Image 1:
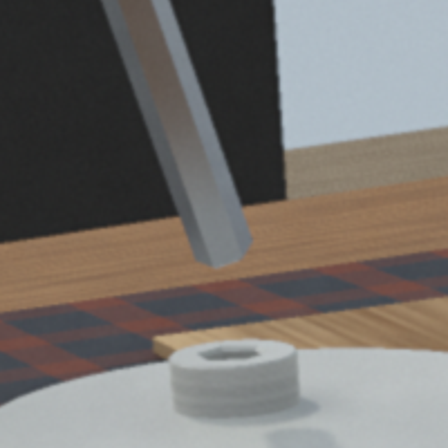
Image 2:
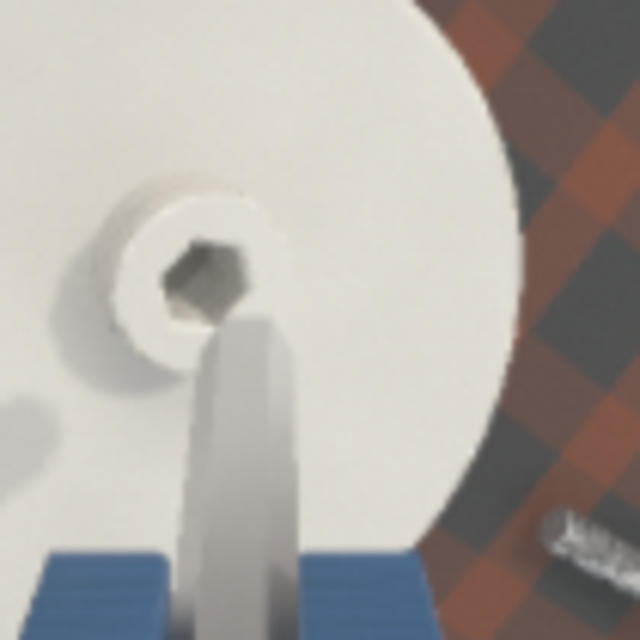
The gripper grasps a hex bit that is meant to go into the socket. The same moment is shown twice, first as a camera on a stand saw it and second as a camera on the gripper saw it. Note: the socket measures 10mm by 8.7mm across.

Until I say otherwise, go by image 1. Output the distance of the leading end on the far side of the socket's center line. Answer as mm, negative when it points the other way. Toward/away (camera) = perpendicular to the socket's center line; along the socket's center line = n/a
-2.3
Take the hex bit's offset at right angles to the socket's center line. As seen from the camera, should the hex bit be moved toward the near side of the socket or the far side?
far
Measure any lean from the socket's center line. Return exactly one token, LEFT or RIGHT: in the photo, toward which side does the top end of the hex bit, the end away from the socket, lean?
LEFT
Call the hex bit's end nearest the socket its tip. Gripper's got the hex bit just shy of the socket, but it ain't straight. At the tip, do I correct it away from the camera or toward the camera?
Toward
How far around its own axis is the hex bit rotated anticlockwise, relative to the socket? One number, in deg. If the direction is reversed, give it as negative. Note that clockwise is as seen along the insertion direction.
17
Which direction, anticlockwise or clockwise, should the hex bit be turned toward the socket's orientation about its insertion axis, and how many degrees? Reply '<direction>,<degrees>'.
clockwise,17
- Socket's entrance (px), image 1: (233, 352)
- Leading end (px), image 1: (225, 253)
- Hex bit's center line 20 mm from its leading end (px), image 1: (185, 141)
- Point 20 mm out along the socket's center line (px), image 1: (224, 223)
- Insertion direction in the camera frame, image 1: [0.05, 0.97, 0.26]
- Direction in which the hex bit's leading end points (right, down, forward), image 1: [0.26, 0.79, 0.56]
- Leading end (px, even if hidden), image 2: (246, 353)
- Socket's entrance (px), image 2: (206, 286)
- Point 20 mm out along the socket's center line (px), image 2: (284, 358)
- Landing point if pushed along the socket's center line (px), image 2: (187, 297)
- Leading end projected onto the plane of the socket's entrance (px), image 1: (232, 356)
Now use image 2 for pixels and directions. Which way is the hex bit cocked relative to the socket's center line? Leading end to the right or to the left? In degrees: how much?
Right, 23 degrees
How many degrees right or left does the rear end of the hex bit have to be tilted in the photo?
23° right.
